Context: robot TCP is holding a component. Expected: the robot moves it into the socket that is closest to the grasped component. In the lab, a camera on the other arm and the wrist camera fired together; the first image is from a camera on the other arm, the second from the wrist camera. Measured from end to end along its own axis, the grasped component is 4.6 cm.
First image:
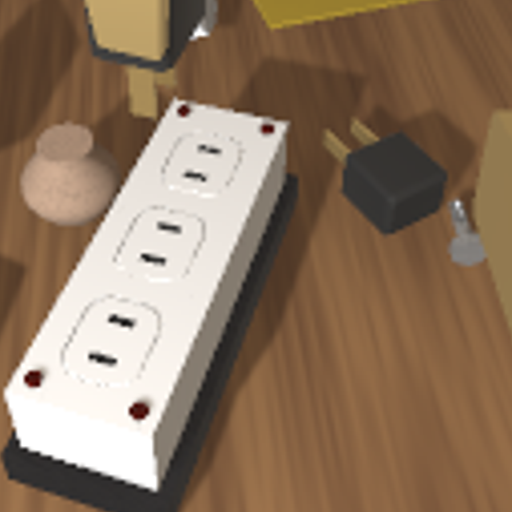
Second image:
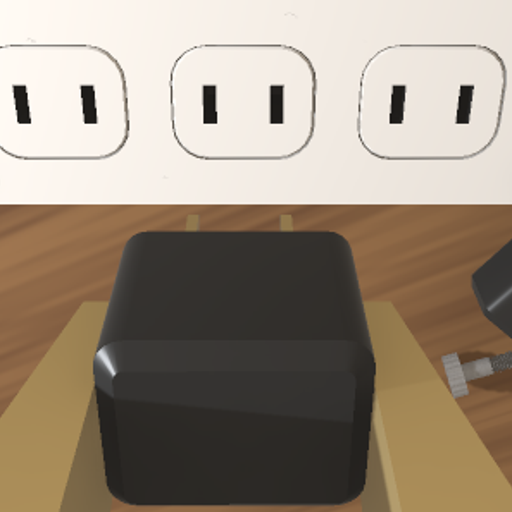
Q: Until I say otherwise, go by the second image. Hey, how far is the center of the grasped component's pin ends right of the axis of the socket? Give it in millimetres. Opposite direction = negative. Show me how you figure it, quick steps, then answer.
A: Tip at [239, 234], socket at [243, 104]
Gap along the axis ≈ 54.5 mm
Pushed straight in, it lands at [243, 111]
Its miss has a component of 0.2 px right
Scale that way ≈ 5.27 px/mm
Offset = 0.2 / 5.27 = 0.0 mm
So: 0.0

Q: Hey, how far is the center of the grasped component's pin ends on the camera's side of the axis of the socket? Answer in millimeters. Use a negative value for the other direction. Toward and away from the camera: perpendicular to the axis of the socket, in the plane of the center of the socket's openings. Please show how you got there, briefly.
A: The second image: tip at [239, 234], socket at [243, 104]
The first image: tip at [154, 99], socket at [161, 243]
Let g be the gap along the axis, d the offset away from the second image's camera, and s the offset to the right in the second image
s ≈ 0.0 mm
In the second image it looks 17.5 mm out along the axis: 0.3 g + 0.95 d = 17.5
In the first image it looks 35.7 mm out along the axis: 0.66 g - 0.34 d + 0.67 s = 35.7
Solving: g = 54.7 mm, d = 1.2 mm
So: -1.2
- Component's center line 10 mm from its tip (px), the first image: [152, 67]
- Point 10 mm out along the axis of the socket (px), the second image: [242, 121]
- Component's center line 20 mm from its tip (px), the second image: [238, 306]
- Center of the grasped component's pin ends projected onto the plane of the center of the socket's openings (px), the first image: [165, 244]
